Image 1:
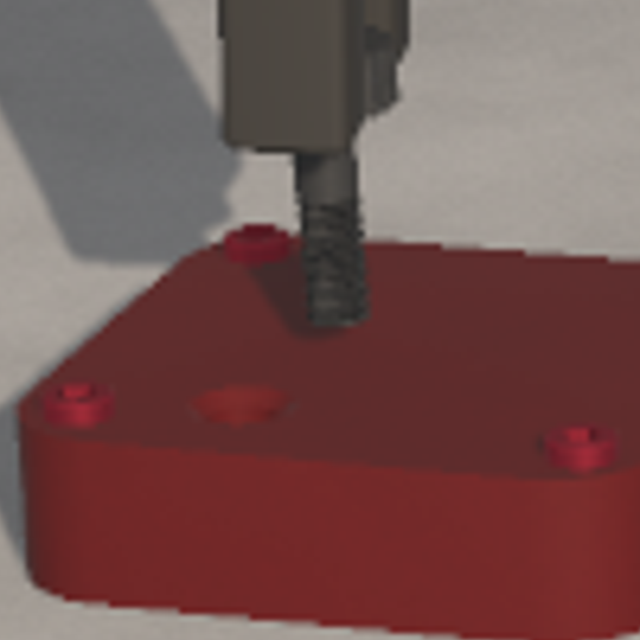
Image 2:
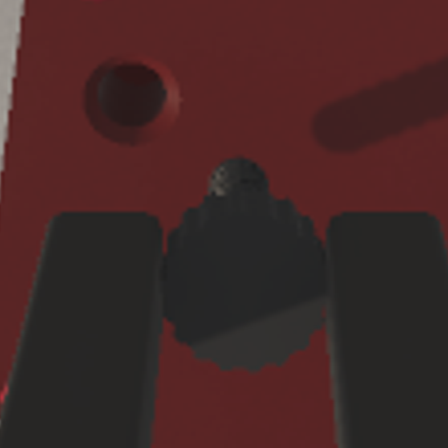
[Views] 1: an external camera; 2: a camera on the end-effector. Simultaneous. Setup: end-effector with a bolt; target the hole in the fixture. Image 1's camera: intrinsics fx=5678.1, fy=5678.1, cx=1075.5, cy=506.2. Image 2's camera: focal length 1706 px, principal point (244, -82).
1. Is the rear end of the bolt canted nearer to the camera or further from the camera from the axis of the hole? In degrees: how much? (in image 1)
further, 2°

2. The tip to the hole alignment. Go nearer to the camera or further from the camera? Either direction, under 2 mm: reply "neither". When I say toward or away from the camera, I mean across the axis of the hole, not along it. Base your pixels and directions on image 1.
nearer

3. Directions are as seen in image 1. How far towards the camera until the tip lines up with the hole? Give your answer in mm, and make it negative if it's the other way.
7

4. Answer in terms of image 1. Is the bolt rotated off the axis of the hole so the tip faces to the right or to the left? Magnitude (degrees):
right, 3°

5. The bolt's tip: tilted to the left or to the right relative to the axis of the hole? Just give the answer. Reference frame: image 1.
right

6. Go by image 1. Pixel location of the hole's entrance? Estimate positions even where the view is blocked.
(241, 405)

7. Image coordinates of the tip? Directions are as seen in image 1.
(339, 318)

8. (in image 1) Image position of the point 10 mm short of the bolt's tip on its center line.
(327, 192)

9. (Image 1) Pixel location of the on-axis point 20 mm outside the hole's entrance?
(228, 151)

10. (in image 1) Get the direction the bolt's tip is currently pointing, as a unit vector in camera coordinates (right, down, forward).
[0.04, 0.94, 0.34]

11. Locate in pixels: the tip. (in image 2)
(238, 184)

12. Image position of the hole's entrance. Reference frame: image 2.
(131, 100)

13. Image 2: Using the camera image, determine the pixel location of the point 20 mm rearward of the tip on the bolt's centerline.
(245, 283)

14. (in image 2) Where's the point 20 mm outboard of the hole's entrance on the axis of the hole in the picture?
(116, 196)

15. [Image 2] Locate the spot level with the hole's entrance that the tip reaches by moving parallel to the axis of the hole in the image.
(238, 166)

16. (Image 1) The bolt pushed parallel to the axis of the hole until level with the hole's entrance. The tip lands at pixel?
(341, 367)
